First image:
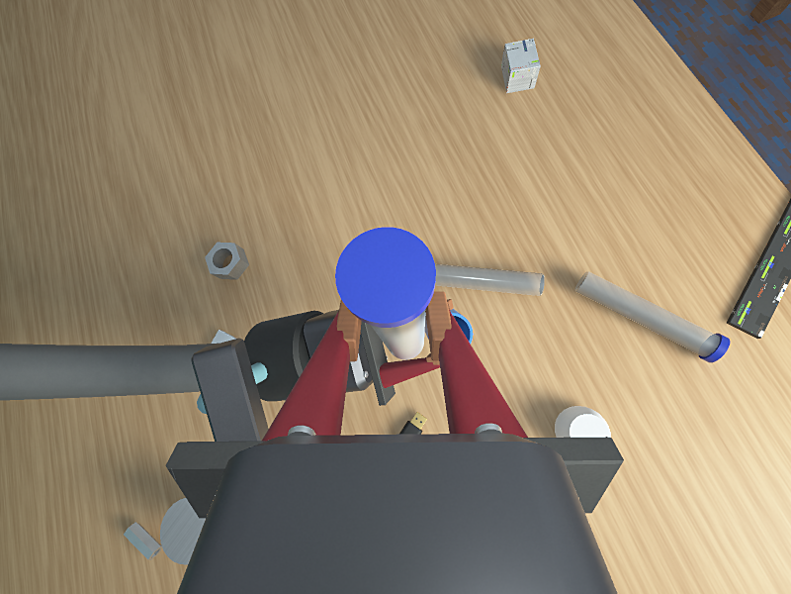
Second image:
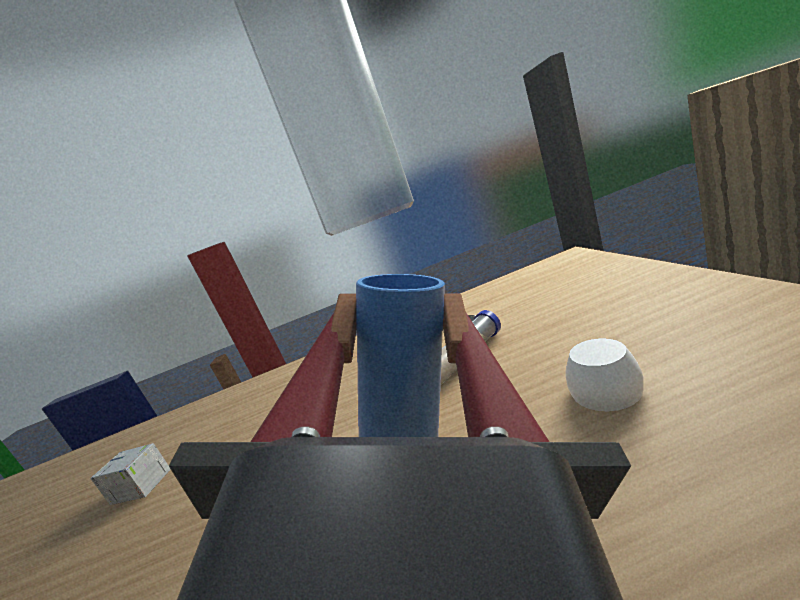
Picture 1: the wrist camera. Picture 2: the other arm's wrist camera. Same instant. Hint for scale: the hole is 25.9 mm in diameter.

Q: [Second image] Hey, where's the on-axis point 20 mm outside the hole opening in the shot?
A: (401, 220)
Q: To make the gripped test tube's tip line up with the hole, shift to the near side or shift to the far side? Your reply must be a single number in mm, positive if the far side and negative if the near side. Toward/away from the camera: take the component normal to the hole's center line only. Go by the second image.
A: +30
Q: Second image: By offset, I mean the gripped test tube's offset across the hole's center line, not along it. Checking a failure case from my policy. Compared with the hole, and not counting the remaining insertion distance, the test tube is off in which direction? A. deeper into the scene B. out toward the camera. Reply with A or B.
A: B
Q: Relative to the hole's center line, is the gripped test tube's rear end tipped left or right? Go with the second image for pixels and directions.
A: Left
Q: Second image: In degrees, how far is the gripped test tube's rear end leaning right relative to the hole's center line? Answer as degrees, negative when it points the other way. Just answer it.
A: -20
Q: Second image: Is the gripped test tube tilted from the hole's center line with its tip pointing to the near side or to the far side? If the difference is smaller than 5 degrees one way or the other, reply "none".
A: none
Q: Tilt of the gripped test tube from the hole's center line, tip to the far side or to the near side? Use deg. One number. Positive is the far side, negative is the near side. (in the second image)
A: -1
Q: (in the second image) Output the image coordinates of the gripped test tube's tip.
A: (371, 221)
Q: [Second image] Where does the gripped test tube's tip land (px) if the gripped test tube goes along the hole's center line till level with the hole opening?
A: (371, 302)
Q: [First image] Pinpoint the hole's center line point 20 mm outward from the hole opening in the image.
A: (455, 340)
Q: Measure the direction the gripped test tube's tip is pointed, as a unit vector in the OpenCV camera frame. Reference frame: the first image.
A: [0.07, 0.25, 0.96]
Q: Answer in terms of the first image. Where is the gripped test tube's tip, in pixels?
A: (405, 341)
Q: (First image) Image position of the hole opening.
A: (450, 334)
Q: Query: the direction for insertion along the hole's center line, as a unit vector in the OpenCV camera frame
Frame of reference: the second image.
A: [-0.01, 0.97, 0.24]
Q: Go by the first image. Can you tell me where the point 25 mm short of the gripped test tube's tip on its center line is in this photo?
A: (403, 334)
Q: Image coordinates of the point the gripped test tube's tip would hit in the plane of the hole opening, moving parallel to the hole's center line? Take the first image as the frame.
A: (404, 334)
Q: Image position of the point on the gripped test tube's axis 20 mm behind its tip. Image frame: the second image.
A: (340, 138)
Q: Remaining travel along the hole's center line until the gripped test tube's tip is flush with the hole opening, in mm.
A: 20 mm
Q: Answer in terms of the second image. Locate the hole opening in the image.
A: (400, 281)
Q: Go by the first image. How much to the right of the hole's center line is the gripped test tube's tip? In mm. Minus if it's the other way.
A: -31
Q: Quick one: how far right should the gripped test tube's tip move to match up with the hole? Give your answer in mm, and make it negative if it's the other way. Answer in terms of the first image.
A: +31
